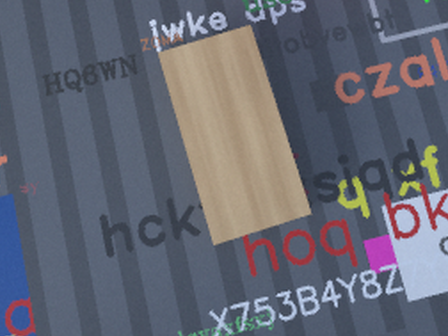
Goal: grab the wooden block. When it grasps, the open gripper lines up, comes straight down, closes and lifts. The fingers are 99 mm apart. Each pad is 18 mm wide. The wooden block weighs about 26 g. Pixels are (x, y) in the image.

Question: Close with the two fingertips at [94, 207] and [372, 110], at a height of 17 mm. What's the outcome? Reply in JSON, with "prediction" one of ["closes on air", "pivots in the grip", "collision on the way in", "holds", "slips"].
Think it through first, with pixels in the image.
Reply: Way in: clear.
The fingers overlap it by 3 mm from their tips.
Width at the pads: 33 mm
Once gripped, the pads press on it head-on.
Weight: about 26 g
Center of mass: [233, 133], 9 mm horizontally from the middle of where it's gripped
The pads can hold that.
Answer: {"prediction": "holds"}
